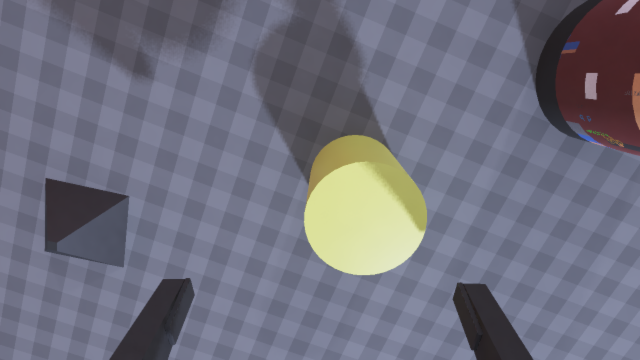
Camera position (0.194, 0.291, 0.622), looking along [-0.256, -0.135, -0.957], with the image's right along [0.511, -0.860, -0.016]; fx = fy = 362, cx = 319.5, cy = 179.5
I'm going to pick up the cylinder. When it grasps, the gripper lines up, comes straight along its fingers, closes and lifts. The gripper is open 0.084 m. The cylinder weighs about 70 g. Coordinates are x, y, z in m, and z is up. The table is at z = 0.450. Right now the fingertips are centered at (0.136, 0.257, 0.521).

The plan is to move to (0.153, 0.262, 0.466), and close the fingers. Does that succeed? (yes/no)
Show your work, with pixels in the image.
Open fingertips: (241, 185) and (427, 188)
Their height above the table: 0.016 m
Way in: clear.
The fingers overlap it by 0.039 m from their tips.
Width at the pads: 0.043 m
Once gripped, the pads press on it head-on.
Weight: about 70 g
Center of mass: (358, 196)
The pads can hold that.
Answer: yes

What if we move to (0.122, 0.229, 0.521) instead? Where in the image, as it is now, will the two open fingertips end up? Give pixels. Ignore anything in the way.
(249, 353) and (495, 357)

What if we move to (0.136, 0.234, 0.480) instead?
(273, 257) and (466, 260)

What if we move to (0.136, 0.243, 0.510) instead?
(238, 287) and (476, 290)

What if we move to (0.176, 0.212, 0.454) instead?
(360, 190) and (534, 192)

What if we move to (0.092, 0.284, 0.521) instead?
(69, 345) and (313, 350)

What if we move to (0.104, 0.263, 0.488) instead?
(177, 292) and (373, 295)
